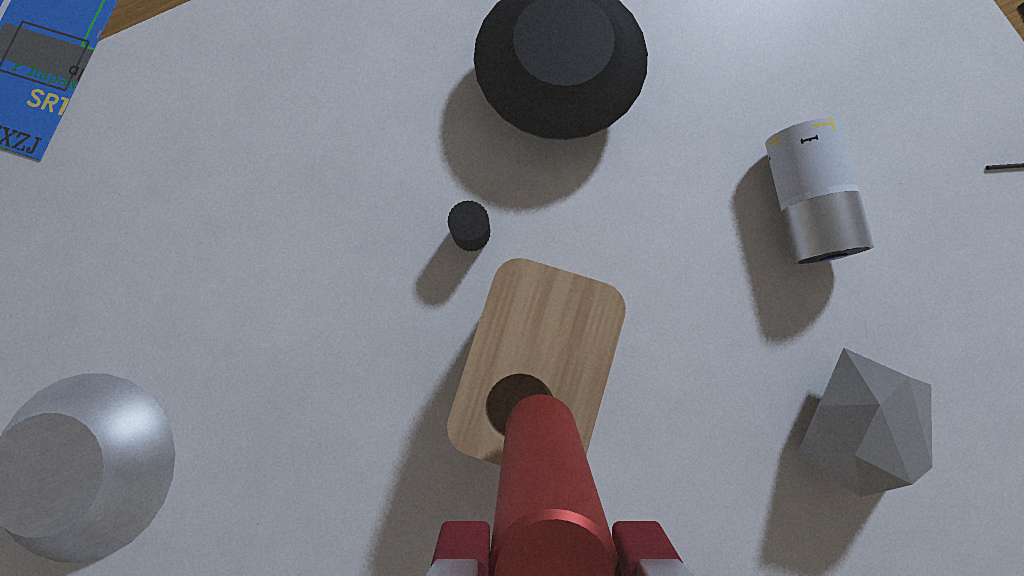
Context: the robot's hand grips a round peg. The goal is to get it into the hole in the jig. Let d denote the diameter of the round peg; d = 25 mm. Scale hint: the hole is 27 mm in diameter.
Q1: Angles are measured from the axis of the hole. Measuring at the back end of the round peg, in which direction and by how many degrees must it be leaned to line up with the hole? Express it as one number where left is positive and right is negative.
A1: -1.9°
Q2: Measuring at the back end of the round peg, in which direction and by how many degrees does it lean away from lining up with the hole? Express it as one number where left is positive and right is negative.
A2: +1.9°
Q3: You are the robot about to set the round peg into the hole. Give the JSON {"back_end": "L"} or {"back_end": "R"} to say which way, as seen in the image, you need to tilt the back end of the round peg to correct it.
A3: {"back_end": "R"}
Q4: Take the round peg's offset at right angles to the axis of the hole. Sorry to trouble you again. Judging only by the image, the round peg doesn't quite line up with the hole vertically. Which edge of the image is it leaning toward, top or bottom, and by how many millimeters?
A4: Bottom, 6 mm
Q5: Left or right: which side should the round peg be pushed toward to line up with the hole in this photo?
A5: left
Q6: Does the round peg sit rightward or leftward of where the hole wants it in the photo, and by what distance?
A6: Rightward, 7 mm
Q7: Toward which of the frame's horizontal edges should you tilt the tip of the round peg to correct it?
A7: Toward the bottom edge
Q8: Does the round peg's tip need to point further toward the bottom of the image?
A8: Yes
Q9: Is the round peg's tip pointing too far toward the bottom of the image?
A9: No
